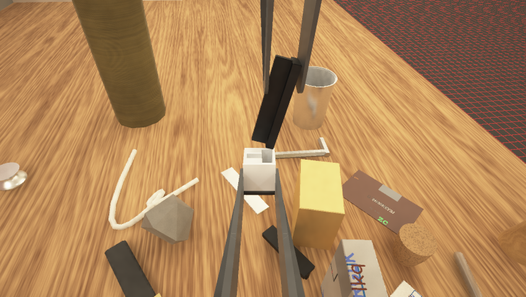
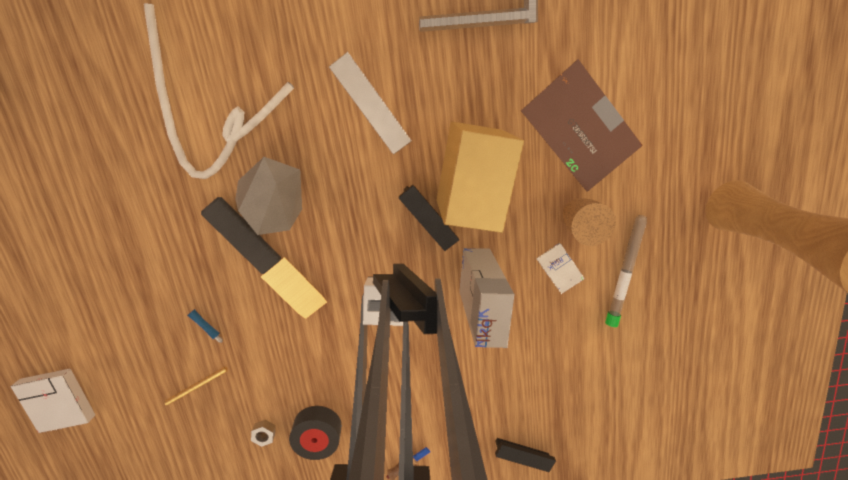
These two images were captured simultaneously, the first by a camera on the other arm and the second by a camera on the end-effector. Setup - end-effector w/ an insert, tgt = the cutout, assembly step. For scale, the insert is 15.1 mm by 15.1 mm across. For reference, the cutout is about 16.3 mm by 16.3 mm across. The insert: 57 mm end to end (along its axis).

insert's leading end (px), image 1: (262, 141)
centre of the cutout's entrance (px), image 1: (259, 155)
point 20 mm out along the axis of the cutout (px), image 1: (259, 127)
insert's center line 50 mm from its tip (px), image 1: (284, 71)
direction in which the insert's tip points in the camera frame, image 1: [-0.25, 0.82, 0.52]
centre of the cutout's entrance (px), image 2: (383, 305)
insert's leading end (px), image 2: (387, 278)
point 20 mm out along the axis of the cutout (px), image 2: (380, 316)
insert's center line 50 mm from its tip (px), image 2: (414, 309)
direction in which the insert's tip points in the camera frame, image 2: [-0.27, -0.15, 0.95]
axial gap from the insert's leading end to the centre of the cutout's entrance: 2.3 mm
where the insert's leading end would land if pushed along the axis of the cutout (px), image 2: (388, 277)
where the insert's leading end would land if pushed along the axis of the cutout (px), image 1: (262, 144)
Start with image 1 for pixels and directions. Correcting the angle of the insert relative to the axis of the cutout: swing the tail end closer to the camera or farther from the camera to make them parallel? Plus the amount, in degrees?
farther, 2.8°
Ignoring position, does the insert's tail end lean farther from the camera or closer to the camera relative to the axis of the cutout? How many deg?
closer, 2.8°
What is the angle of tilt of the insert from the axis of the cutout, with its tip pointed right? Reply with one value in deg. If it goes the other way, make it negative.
-14.8
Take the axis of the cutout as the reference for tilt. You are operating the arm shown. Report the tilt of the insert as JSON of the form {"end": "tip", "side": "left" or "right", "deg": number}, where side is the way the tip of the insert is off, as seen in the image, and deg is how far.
{"end": "tip", "side": "left", "deg": 14.8}
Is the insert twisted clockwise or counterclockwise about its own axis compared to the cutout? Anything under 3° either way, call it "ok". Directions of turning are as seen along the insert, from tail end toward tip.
ok
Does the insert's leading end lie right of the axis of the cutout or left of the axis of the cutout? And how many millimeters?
right, 1.9 mm
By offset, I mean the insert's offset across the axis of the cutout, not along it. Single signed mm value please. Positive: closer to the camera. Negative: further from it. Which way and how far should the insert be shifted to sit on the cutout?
14.4
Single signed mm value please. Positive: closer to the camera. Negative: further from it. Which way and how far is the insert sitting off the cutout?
-14.4
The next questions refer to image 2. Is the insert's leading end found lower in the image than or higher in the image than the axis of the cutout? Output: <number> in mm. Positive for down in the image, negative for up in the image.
-14.3
